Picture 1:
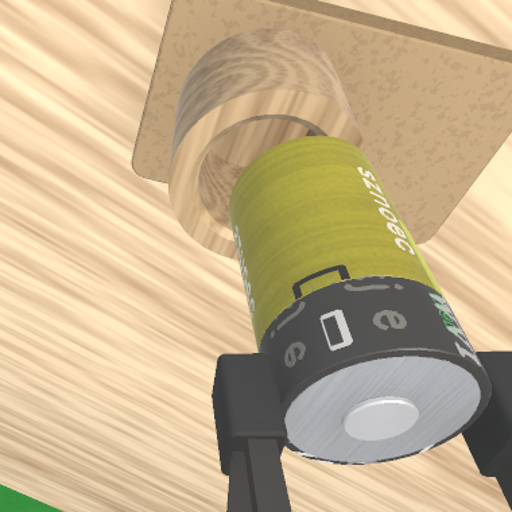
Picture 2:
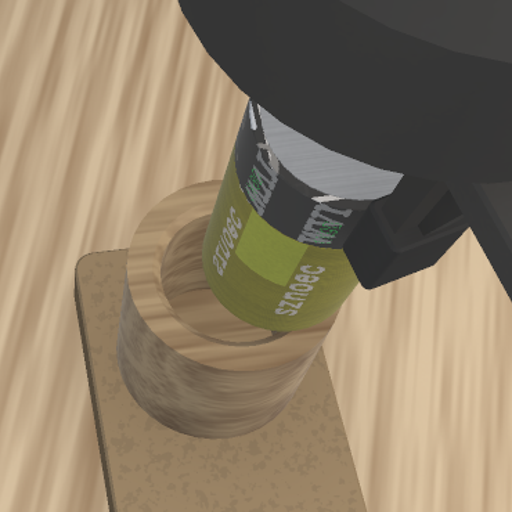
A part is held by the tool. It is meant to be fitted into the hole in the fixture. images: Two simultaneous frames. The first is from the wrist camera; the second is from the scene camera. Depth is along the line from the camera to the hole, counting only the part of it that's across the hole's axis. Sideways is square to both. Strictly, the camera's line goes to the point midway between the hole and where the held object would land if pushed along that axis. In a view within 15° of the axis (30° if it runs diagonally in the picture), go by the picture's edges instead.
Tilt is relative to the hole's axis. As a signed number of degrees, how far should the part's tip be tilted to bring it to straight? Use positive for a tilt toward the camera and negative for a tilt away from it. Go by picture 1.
-5°
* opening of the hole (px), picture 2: (235, 270)
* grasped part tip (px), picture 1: (299, 199)
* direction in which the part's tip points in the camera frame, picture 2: [-0.01, 0.31, 0.95]
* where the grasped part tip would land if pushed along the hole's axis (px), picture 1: (294, 170)
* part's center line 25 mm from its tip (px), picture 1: (325, 269)
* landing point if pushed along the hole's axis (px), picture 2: (266, 288)

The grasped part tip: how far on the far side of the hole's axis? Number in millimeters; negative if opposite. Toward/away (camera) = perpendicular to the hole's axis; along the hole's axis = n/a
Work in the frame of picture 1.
-2.5

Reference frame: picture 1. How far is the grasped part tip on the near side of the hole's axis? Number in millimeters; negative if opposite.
2.5
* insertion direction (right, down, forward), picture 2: [-0.02, 0.43, 0.90]
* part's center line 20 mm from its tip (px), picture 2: (298, 220)
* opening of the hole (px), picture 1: (264, 185)
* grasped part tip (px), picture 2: (278, 258)

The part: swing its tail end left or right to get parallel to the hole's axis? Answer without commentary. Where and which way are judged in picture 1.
left

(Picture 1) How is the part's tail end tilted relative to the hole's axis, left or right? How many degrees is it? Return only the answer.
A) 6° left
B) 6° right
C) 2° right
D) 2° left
B

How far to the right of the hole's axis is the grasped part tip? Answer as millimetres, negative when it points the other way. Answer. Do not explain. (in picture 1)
7.7

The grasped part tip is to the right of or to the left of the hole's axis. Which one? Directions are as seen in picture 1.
right
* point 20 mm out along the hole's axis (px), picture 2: (250, 225)
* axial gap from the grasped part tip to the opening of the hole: 13.8 mm
